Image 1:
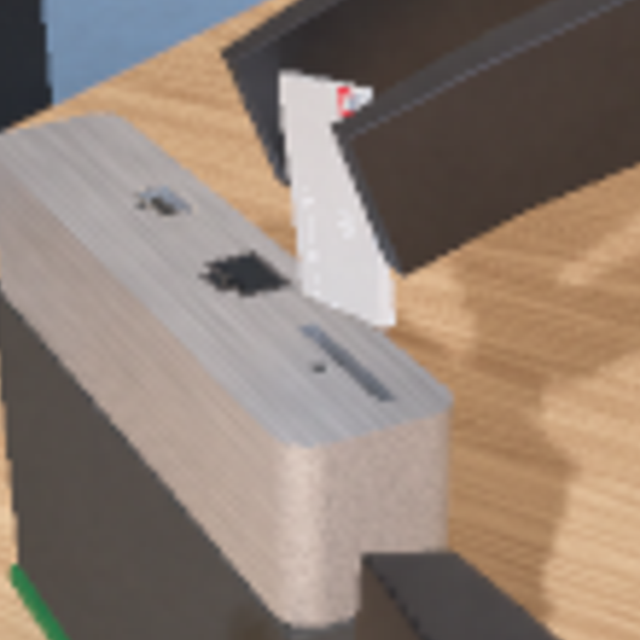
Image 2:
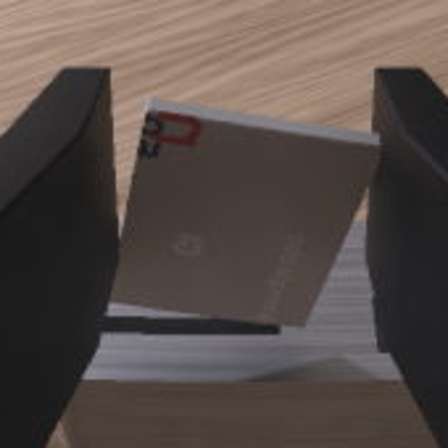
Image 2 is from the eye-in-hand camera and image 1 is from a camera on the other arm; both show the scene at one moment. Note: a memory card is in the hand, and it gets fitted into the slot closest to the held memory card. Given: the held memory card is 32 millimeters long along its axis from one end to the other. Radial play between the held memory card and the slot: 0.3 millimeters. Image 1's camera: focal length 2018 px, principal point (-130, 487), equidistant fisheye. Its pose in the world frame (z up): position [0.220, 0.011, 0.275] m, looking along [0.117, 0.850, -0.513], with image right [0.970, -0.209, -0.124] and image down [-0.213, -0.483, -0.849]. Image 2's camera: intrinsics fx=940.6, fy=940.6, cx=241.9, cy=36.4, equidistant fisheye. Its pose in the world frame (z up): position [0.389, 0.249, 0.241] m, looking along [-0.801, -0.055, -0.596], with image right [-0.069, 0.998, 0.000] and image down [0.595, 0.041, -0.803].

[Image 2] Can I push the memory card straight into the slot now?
No. Swing the memory card's rear end 12° left, pivoting on its leading end. Shift the memory card 0.30 cm left and 0.22 cm away from the camera. Then guide it straight in.
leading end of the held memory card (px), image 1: (347, 309)
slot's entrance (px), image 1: (346, 361)
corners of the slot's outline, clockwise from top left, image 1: (297, 327), (314, 323), (398, 398), (380, 402)
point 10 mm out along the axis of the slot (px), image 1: (345, 296)
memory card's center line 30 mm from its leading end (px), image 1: (323, 95)
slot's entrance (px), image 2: (184, 326)
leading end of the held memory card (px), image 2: (207, 310)
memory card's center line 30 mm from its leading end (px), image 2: (263, 136)
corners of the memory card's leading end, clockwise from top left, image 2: (110, 289), (302, 315), (303, 329), (108, 303)
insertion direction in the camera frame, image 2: [0.00, 0.80, 0.60]
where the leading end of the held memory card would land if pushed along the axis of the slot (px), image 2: (208, 338)
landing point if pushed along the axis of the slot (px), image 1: (348, 348)
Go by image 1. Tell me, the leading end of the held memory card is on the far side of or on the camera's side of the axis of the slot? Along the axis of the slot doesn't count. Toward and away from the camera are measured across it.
far side
